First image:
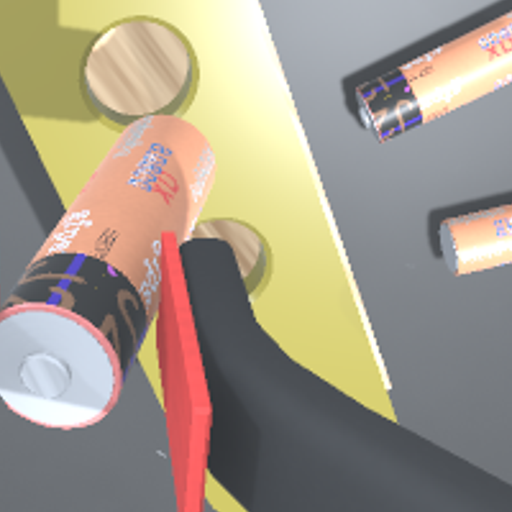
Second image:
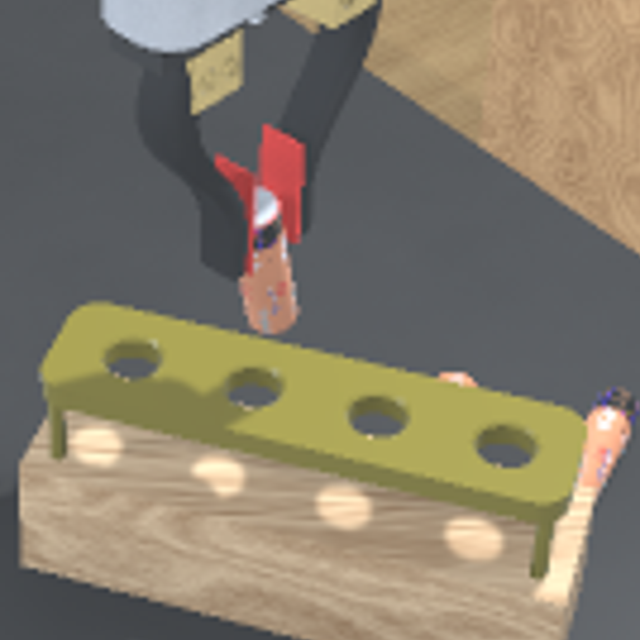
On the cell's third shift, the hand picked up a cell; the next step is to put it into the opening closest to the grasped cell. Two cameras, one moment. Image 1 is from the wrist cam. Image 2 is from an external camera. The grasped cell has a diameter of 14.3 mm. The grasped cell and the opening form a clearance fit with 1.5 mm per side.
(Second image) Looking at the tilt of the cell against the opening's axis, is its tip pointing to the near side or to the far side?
Far side
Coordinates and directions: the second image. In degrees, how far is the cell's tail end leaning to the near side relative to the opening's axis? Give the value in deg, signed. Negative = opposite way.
16
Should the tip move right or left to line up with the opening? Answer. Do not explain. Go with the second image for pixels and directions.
Left
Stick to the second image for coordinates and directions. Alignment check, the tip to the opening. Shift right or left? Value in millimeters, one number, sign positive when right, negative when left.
-4.7
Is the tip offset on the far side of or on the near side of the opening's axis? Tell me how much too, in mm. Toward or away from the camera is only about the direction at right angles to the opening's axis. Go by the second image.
1.0 mm to the near side
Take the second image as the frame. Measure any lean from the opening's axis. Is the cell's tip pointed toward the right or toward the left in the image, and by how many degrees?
Toward the right, 8°
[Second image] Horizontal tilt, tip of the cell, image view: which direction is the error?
Right
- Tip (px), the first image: (164, 163)
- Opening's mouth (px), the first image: (139, 77)
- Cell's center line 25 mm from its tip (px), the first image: (116, 247)
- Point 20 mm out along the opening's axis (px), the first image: (146, 114)
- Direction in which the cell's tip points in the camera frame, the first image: [0.27, -0.51, 0.82]
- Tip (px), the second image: (272, 313)
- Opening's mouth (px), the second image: (253, 385)
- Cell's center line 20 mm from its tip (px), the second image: (264, 272)
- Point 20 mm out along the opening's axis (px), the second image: (255, 332)
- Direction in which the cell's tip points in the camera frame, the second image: [0.16, 0.63, 0.76]
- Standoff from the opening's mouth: 28.4 mm
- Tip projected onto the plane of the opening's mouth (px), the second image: (269, 388)
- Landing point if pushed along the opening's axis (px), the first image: (151, 103)
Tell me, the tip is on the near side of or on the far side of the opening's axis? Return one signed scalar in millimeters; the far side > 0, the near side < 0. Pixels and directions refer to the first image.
4.6
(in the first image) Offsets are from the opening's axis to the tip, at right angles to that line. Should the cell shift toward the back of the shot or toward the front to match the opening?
Toward the front
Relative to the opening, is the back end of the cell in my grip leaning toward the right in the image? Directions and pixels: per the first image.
No
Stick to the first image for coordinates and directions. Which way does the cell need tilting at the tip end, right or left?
Left
